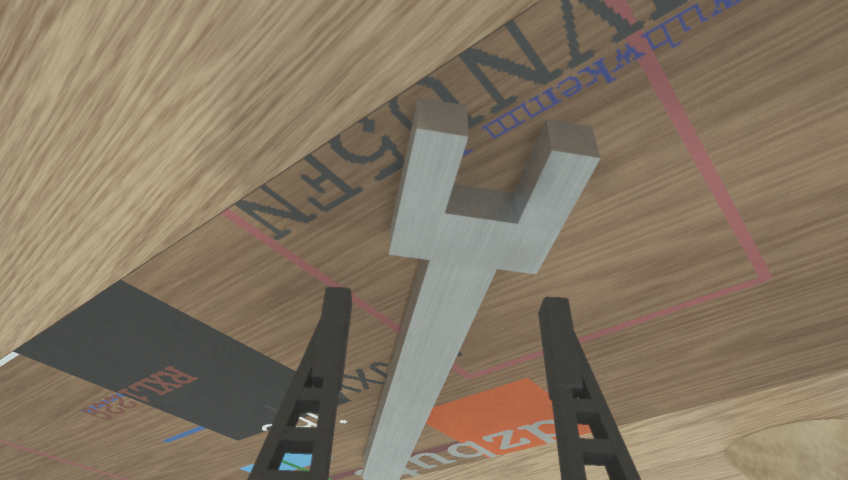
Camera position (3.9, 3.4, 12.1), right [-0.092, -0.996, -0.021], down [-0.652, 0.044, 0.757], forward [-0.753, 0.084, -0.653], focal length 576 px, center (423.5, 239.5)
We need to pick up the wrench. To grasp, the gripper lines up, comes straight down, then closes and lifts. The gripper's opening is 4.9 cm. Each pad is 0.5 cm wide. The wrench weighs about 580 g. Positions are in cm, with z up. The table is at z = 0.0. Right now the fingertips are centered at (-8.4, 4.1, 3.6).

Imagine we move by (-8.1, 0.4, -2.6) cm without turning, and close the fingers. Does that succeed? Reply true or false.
true

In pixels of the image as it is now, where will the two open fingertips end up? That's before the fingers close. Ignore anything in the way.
(387, 359) and (511, 365)

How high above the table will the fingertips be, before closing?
0.9 cm

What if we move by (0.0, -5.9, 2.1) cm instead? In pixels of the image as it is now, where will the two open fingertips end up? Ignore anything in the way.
(599, 363) and (813, 373)

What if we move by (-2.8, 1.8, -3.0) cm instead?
(323, 272) and (471, 279)

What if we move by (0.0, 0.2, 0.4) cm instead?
(342, 310) and (533, 318)
